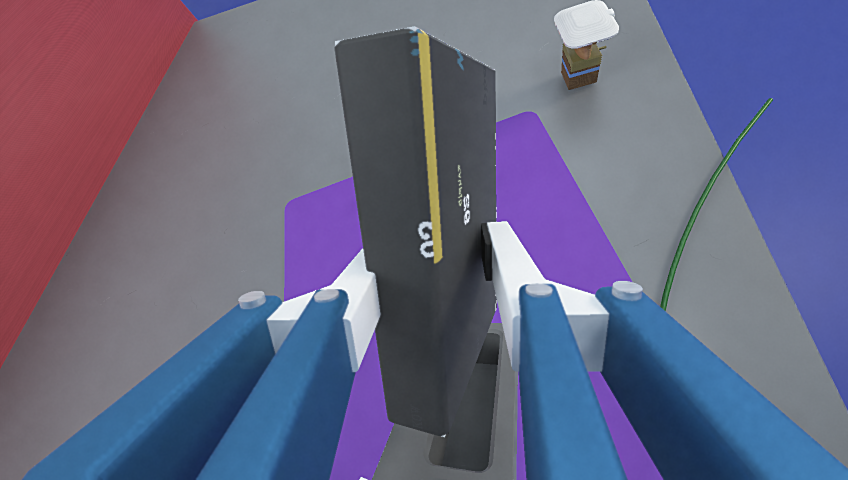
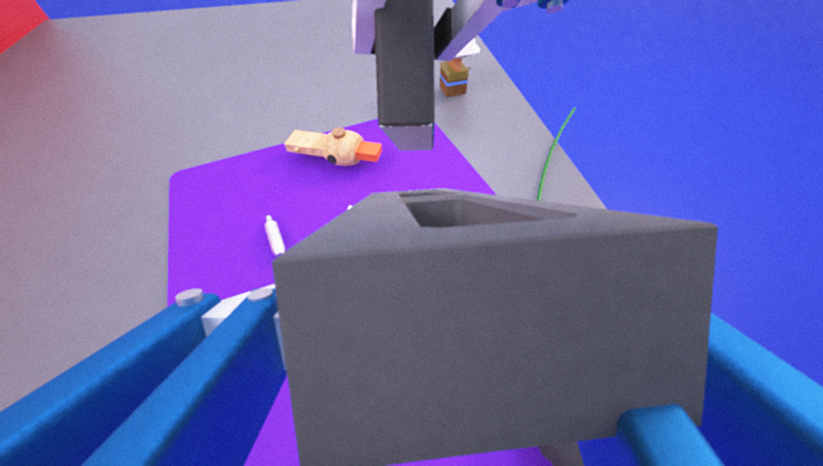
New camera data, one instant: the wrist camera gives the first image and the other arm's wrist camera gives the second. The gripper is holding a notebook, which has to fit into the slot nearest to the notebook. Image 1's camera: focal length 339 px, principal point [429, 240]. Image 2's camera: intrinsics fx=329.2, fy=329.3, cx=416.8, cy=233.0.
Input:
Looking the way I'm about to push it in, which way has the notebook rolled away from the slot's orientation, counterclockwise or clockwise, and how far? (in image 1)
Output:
Clockwise, 7°.

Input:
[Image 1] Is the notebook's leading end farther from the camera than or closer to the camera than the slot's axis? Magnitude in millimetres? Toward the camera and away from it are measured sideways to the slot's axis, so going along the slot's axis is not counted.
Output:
closer, 9.0 mm

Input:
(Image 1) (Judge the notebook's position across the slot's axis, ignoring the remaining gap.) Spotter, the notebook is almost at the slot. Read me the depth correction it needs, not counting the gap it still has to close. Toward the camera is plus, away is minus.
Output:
-9.0 mm

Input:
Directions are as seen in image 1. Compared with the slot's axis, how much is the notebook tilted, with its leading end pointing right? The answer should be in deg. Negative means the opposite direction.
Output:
-3

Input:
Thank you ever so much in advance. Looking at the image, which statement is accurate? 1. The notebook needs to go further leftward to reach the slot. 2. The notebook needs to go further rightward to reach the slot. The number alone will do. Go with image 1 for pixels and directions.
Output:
2

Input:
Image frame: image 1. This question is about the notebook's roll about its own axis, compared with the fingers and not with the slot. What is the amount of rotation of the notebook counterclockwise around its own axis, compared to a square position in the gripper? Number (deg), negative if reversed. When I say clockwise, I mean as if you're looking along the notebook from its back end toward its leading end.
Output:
-17

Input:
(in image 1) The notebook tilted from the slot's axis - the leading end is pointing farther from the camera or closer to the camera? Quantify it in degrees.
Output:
closer, 1°
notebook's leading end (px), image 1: [453, 352]
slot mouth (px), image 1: [471, 381]
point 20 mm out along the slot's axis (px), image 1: [467, 341]
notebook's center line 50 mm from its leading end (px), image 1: [446, 222]
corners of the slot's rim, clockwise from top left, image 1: [461, 329], [500, 331], [487, 469], [425, 460]
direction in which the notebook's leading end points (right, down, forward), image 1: [0.07, 0.94, 0.33]
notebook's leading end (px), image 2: [412, 141]
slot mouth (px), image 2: [420, 192]
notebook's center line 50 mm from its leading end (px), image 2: [409, 17]
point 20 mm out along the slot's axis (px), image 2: [418, 149]
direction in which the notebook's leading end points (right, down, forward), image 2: [0.02, 0.99, 0.14]
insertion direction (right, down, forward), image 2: [0.06, 0.98, 0.16]
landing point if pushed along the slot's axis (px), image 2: [415, 193]
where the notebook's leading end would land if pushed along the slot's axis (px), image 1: [459, 399]
